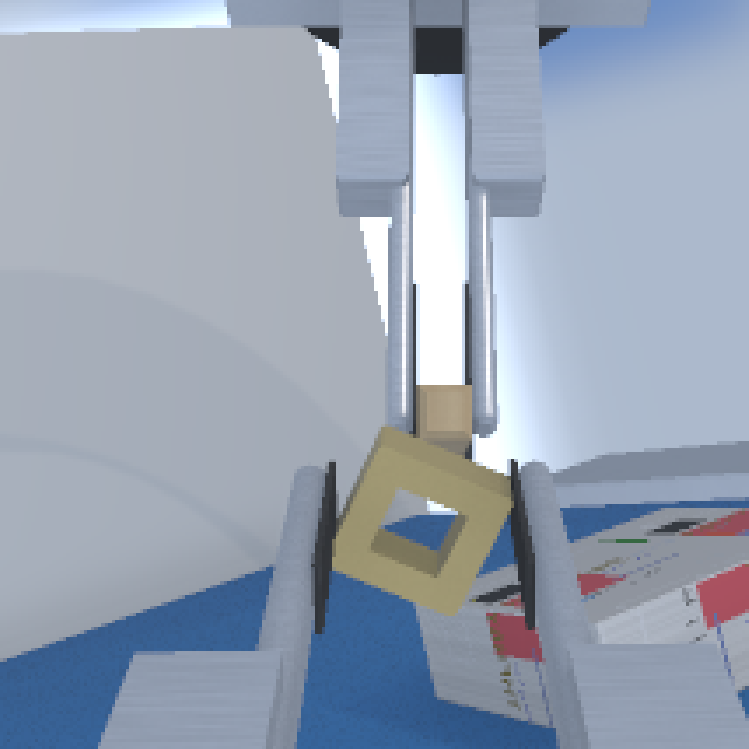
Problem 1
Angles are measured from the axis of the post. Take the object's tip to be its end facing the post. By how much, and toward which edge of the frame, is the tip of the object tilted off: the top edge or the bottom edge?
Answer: 28° toward the top edge
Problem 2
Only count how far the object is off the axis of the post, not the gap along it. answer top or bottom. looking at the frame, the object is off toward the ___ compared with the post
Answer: bottom
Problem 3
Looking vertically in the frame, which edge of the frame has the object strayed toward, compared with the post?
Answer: The bottom edge
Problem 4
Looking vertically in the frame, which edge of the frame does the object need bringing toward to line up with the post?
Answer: The top edge
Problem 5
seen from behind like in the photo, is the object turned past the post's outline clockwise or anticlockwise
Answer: clockwise
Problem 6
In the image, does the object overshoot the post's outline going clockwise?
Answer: Yes.
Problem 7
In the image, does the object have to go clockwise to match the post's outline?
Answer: No.
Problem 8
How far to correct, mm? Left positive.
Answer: -4 mm
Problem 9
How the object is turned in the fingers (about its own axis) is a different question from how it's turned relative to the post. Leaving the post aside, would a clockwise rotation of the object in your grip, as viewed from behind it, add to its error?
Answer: Yes
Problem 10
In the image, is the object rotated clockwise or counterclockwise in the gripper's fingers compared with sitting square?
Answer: clockwise
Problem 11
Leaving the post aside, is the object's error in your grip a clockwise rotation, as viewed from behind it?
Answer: Yes
